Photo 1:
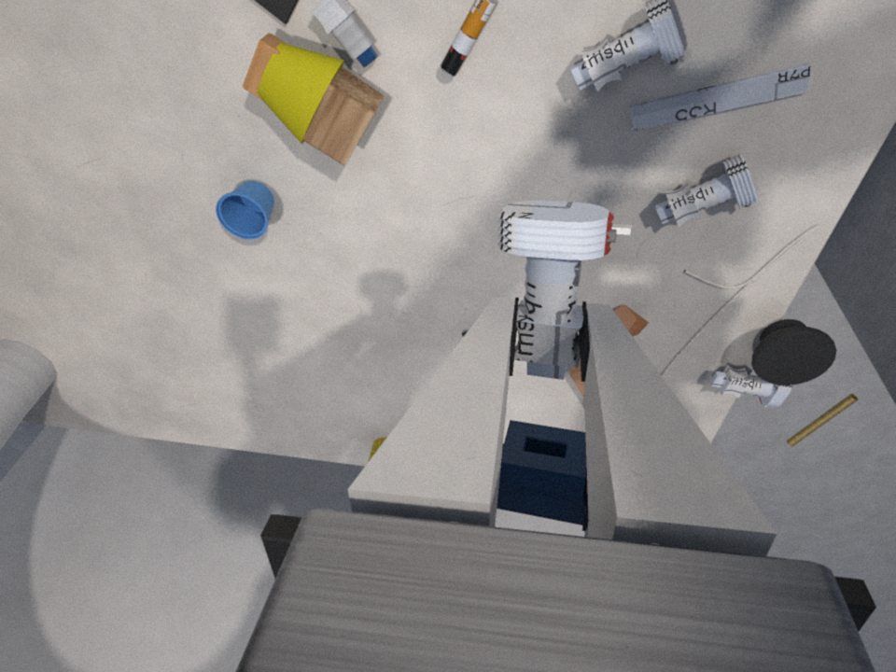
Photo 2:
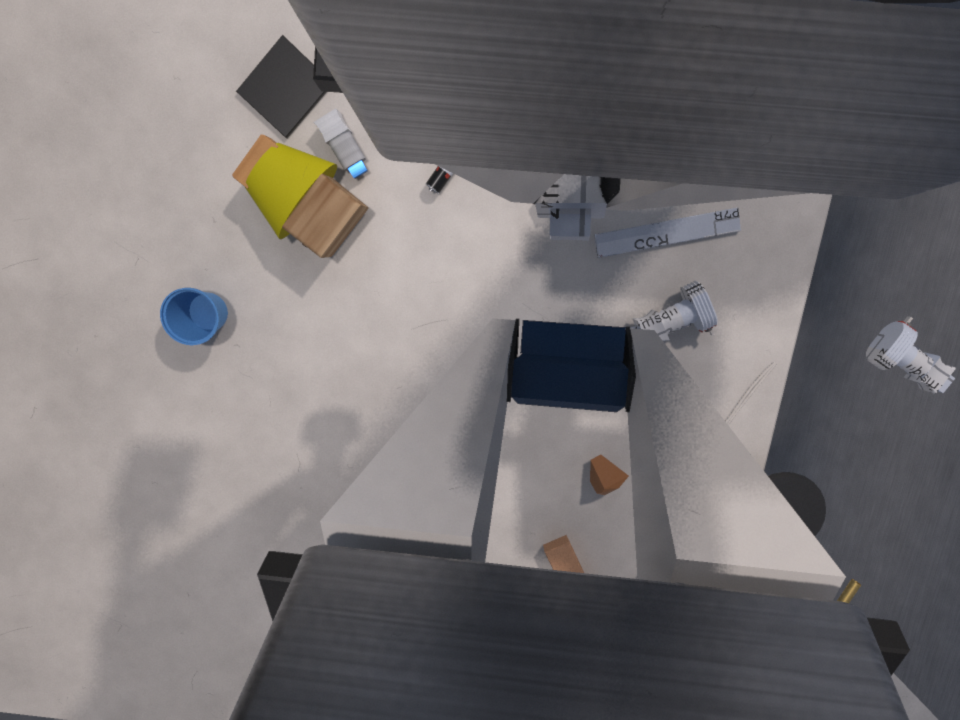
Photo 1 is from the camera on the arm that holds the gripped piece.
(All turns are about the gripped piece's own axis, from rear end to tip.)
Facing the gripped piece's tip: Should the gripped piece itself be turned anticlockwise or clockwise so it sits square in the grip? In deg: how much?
clockwise, 9°
